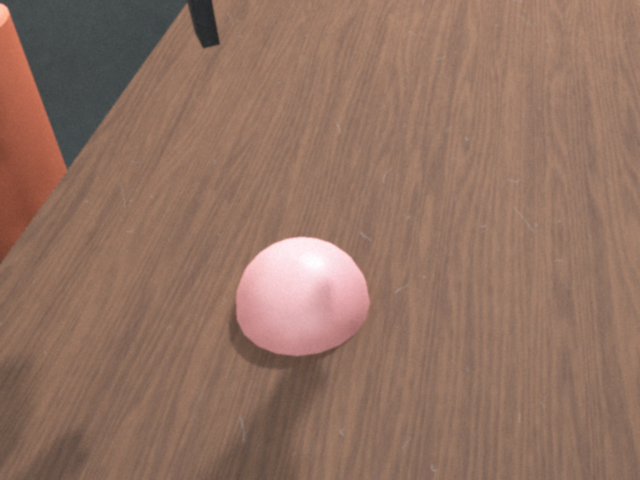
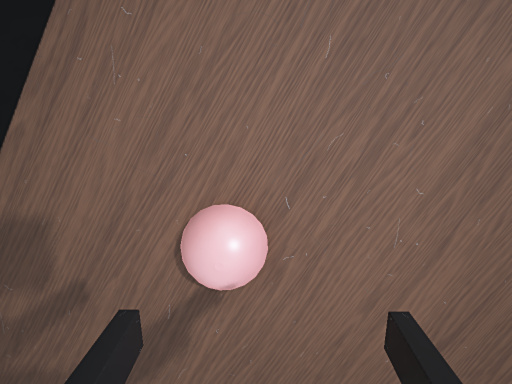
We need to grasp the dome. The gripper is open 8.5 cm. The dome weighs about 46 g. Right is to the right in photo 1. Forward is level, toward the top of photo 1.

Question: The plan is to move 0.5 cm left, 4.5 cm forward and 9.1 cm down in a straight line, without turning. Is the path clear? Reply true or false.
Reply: true
